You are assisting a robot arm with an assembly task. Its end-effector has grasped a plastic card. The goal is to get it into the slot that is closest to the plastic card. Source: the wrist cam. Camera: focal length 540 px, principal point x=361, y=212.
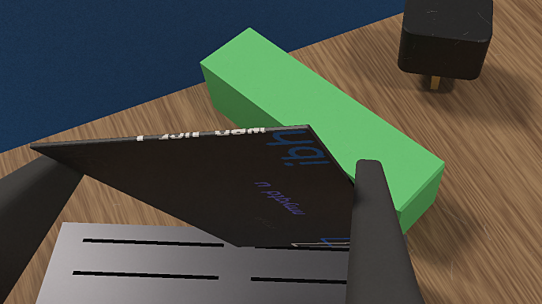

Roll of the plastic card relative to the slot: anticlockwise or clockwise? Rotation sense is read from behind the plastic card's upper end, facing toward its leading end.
clockwise
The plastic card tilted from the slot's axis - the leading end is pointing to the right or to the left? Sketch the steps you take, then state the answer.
Leading end at x=315, y=244
50 mm back along its center line: x=248, y=198
If it were straight, that would be at x=306, y=154
The difference has a component of 61.0 px to the left
At about 4.26 px/mm, that's 61.0 / 4.26 = 14.3 mm
Its upper end leans asin(14.3 / 50) = 17° that way, so its leading end points to the right
Answer: right
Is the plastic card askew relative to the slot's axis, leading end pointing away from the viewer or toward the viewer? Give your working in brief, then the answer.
Leading end at x=315, y=244
50 mm back along its center line: x=248, y=198
If it were straight, that would be at x=306, y=154
The difference has a component of 32.4 px toward the viewer
At about 3.54 px/mm, that's 32.4 / 3.54 = 9.2 mm
Its upper end leans asin(9.2 / 50) = 11° that way, so its leading end points away from the viewer
Answer: away
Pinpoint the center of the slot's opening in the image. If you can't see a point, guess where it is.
x=322, y=281
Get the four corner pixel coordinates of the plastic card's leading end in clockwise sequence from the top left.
x=241, y=244, x=394, y=242, x=393, y=245, x=241, y=247
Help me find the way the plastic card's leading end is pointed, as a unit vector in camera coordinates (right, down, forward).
[0.23, 0.27, 0.93]
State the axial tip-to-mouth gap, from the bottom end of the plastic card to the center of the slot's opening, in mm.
35.5
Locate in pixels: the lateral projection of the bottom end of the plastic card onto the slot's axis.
x=319, y=240
